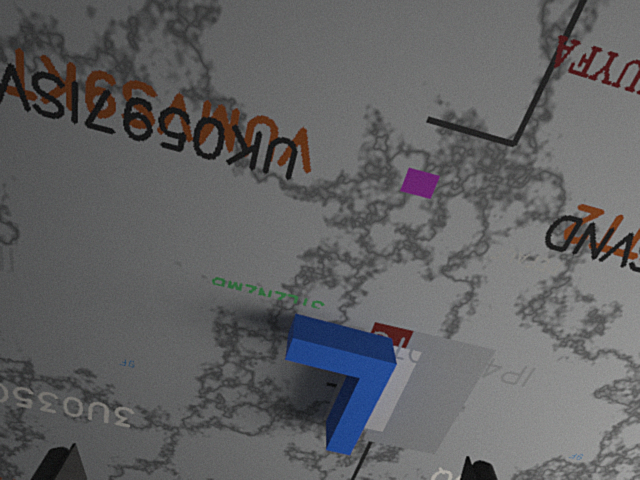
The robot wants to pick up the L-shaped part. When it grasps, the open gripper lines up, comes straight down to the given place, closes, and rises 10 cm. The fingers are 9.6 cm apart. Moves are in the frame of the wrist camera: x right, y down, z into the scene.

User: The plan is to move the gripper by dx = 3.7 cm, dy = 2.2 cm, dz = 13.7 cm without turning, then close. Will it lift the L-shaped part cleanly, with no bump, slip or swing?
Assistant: Yes

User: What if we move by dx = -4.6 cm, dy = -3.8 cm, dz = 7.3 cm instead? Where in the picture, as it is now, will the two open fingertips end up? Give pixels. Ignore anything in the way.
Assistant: (65, 282) and (294, 290)
